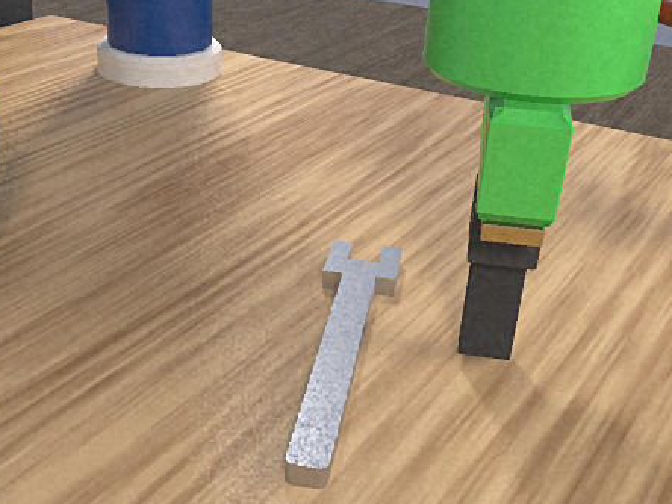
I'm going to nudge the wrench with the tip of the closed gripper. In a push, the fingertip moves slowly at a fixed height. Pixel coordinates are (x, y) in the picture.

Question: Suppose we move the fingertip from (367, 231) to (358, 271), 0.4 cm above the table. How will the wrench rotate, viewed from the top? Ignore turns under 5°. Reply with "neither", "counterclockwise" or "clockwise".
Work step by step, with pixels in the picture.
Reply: In the picture, it goes mostly down.
The center of mass is at (344, 334).
The push's line passes through the center of mass.
Pushing down, through the center of mass, slides it with almost no turn.
Answer: neither
